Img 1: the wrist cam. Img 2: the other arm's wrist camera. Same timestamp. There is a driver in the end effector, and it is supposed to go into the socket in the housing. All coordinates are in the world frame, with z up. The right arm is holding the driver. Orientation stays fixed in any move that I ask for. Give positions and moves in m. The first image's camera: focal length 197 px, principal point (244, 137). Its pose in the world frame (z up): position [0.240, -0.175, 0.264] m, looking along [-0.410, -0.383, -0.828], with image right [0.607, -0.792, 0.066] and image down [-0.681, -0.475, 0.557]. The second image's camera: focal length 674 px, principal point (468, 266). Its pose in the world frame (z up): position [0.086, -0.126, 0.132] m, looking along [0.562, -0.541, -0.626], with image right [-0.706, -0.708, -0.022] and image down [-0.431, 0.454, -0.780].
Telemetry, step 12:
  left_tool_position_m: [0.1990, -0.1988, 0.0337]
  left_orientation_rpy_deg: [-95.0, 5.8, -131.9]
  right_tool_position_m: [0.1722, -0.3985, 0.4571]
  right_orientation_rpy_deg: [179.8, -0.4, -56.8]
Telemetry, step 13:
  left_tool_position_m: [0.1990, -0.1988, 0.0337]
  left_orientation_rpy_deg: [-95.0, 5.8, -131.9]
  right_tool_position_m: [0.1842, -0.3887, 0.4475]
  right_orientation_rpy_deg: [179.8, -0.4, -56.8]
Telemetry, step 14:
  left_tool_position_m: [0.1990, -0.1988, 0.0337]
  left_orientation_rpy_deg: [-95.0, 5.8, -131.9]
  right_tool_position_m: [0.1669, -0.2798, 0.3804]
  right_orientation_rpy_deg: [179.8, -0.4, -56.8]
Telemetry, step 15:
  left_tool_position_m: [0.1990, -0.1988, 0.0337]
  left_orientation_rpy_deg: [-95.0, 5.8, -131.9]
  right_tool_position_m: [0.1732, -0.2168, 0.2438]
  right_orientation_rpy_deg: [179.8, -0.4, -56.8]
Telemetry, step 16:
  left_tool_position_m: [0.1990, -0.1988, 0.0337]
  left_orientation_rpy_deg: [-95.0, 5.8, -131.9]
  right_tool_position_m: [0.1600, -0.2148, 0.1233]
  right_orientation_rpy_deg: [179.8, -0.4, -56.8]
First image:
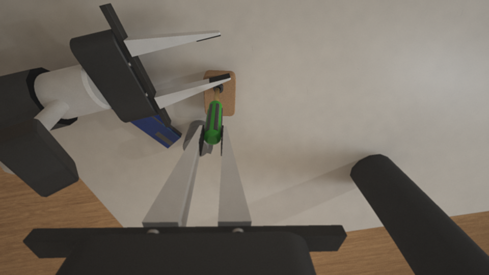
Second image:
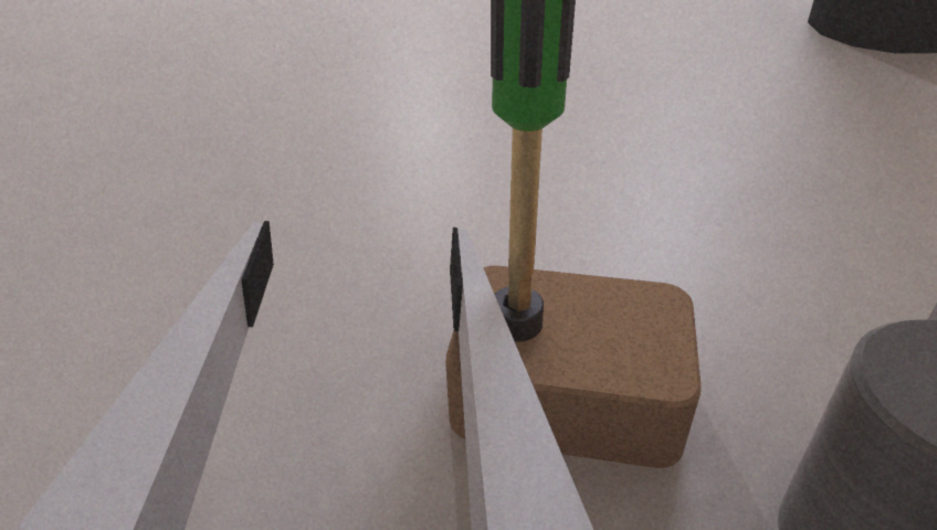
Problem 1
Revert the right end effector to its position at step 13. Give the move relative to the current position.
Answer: [0.0242, -0.1739, 0.3242]
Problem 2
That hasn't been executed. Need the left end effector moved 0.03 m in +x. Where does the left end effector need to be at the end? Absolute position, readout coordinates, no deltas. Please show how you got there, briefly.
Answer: Now at [0.1990, -0.1988, 0.0337]
Move by [0.0300, 0.0000, 0.0000]
x: 0.1990 + 0.0300 = 0.2290
y: -0.1988 + 0.0000 = -0.1988
z: 0.0337 + 0.0000 = 0.0337
=> [0.2290, -0.1988, 0.0337]
